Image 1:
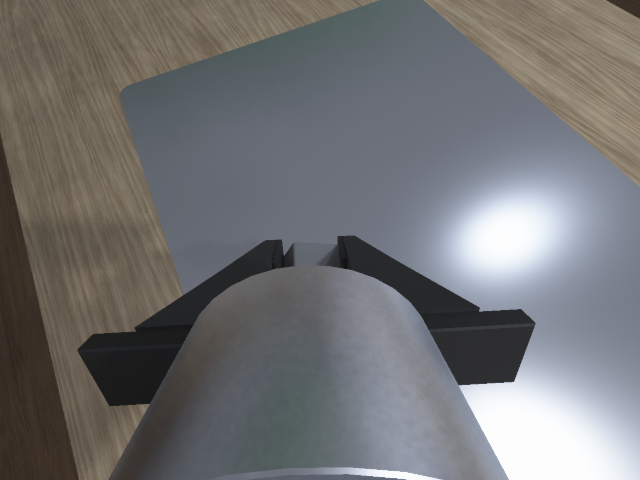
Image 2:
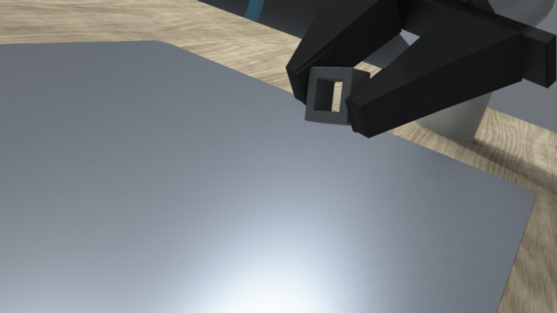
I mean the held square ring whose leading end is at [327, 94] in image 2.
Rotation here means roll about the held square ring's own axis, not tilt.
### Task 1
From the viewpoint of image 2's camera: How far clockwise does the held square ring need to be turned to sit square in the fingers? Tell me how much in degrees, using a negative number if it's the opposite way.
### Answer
19
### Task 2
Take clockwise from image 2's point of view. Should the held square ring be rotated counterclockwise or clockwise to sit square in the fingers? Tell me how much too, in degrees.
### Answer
Clockwise, 19°
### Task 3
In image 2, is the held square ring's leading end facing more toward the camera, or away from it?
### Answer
Toward
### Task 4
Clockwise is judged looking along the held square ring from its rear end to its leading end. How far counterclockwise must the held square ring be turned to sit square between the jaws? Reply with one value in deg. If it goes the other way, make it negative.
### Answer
19
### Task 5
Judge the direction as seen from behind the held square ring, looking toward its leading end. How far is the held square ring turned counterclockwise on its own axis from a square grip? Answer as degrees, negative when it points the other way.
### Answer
-19
